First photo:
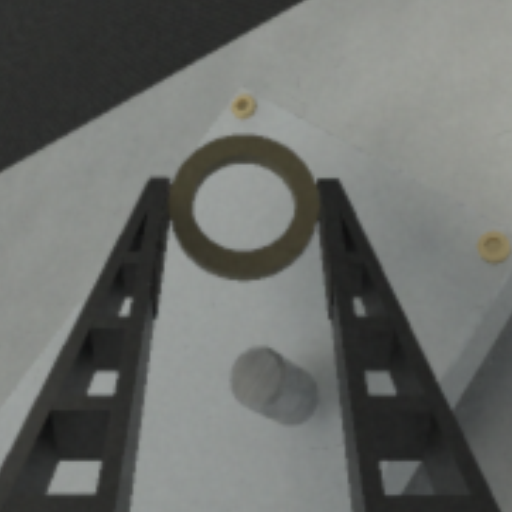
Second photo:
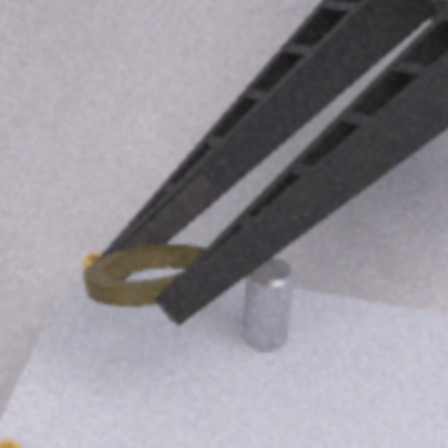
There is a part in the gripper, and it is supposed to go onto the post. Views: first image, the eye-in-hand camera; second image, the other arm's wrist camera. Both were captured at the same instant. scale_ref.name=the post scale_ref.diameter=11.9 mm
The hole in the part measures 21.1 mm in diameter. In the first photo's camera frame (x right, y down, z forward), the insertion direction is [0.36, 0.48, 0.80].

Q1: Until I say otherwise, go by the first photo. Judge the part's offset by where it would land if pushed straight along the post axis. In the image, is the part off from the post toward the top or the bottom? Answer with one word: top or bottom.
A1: top
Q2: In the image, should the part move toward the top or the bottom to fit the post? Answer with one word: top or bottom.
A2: bottom
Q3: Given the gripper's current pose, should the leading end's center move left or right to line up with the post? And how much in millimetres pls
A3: Right, 1 mm
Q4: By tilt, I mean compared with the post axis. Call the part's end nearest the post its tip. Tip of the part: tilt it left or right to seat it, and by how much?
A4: Right by 21°
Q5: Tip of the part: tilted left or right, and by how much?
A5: Left by 21°
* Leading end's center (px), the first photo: (243, 209)
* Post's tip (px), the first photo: (256, 376)
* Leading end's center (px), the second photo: (152, 283)
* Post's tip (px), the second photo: (271, 268)
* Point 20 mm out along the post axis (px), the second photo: (278, 199)
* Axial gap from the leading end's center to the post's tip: 6 mm
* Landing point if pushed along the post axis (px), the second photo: (152, 302)
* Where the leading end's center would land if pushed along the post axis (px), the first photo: (253, 218)
